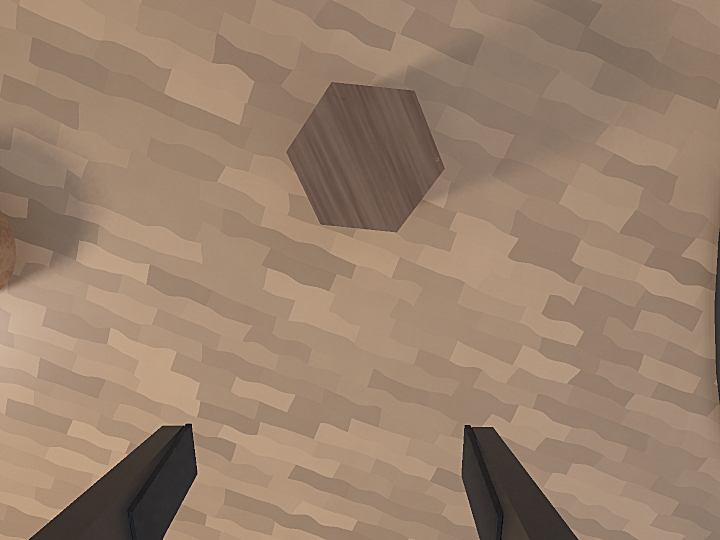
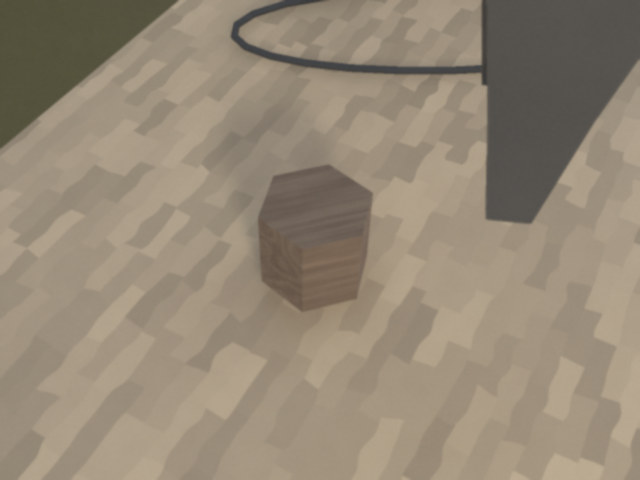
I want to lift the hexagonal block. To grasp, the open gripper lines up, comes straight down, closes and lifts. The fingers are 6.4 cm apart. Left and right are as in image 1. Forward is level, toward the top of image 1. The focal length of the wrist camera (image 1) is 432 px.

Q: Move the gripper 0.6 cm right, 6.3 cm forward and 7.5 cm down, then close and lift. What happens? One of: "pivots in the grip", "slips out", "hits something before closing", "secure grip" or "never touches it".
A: secure grip

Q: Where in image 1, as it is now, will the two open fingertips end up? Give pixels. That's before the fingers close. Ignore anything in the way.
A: [272, 170] and [445, 169]
